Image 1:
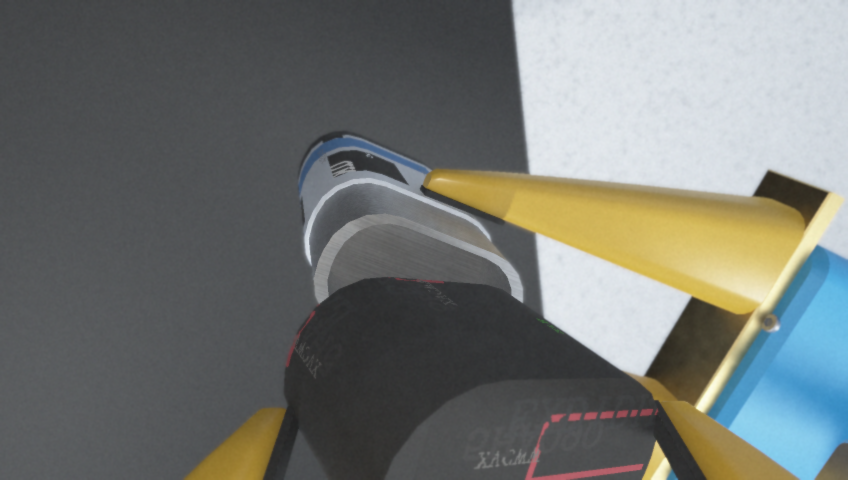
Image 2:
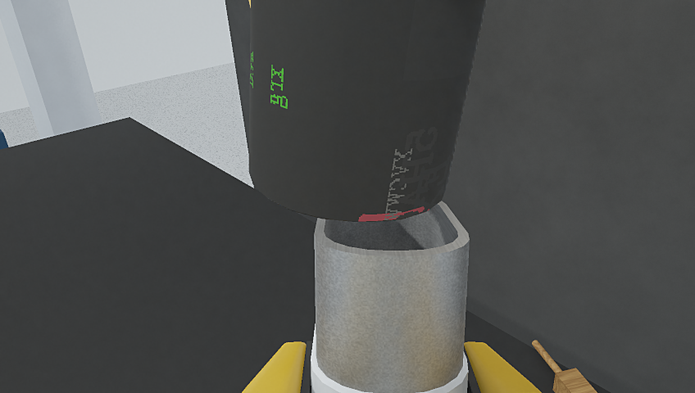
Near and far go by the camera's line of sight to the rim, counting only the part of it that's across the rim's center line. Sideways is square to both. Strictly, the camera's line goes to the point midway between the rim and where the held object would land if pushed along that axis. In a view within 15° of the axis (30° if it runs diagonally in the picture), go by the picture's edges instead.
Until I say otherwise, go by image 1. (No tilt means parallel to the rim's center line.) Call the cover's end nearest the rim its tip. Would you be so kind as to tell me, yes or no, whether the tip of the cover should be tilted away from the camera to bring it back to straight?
Yes

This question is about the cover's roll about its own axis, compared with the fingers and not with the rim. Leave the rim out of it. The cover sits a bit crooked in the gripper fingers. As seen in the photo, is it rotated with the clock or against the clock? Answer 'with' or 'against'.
with

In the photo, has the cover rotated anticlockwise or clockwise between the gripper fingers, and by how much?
It has rotated 18° clockwise between the fingers.

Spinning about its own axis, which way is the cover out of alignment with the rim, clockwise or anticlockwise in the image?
It's out anticlockwise.

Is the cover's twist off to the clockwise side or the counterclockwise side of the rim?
counterclockwise

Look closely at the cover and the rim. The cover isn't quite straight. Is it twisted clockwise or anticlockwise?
anticlockwise

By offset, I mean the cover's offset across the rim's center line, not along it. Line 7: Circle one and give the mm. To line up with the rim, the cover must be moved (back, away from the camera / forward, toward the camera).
Forward, toward the camera, 5.4 mm

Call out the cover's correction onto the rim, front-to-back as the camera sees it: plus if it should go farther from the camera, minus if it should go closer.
-5.4 mm

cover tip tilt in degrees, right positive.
-15

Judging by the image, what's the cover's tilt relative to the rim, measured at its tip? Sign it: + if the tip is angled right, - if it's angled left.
-15°

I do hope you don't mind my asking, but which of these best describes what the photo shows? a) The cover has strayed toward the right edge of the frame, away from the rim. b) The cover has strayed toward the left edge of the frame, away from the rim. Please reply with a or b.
b
